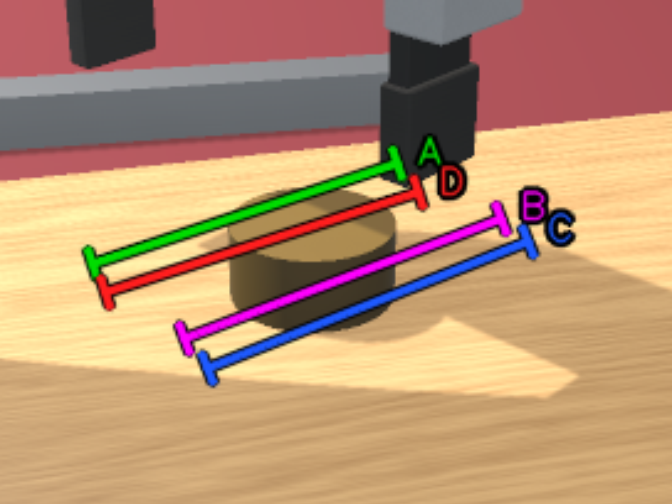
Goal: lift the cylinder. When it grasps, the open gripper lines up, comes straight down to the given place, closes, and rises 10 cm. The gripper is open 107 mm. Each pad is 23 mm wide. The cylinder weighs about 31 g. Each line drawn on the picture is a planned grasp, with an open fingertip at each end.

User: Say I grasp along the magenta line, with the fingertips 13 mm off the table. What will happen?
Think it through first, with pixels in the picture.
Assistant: Open fingertips: (184, 338) and (501, 218)
Way in: clear.
The fingers overlap it by 8 mm from their tips.
Width at the pads: 43 mm
Once gripped, the pads press on it about 20° from head-on.
Weight: about 31 g
Center of mass: (312, 257), 15 mm horizontally from the middle of where it's gripped
The pads can hold that.
Answer: It's held firmly, and lifts cleanly.
